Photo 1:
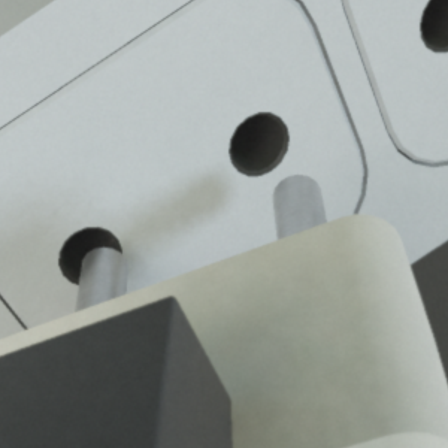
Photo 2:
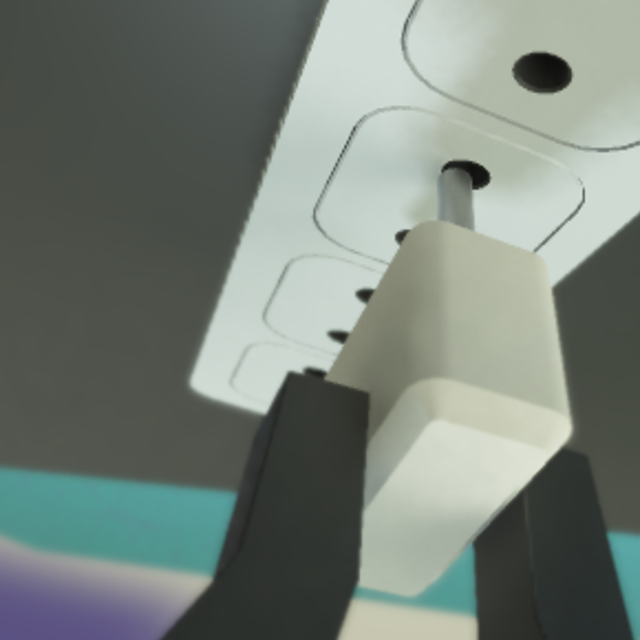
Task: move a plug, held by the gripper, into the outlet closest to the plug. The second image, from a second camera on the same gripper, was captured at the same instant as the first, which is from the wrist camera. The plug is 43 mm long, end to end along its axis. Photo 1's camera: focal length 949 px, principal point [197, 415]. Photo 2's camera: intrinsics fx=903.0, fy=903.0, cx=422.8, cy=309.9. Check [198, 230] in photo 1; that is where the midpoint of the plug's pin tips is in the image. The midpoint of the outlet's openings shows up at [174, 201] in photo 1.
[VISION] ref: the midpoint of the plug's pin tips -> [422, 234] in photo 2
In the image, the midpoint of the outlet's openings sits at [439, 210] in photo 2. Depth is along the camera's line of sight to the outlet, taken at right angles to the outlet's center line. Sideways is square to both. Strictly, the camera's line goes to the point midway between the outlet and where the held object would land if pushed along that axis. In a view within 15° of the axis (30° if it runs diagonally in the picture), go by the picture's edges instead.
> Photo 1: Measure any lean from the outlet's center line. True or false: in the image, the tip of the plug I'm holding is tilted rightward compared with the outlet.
True
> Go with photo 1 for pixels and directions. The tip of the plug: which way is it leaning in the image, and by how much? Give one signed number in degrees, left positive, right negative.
-20°
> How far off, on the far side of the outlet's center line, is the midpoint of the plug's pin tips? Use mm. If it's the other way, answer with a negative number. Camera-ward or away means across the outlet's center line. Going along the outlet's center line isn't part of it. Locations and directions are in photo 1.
1.4
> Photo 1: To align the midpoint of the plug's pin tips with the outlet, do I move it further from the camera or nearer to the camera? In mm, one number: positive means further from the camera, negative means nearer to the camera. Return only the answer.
-1.4
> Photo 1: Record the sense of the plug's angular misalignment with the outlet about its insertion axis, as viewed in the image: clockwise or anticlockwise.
clockwise
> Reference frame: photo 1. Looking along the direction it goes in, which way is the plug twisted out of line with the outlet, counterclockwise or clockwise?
It's twisted 3° clockwise out of line.
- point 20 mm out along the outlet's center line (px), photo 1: [260, 302]
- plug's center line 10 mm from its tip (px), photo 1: [198, 294]
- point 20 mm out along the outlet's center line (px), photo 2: [408, 344]
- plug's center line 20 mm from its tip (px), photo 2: [422, 346]
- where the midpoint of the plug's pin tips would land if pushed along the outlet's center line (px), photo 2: [429, 207]
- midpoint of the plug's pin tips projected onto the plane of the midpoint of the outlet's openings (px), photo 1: [182, 211]
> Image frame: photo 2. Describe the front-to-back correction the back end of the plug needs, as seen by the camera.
Leaning away from the camera
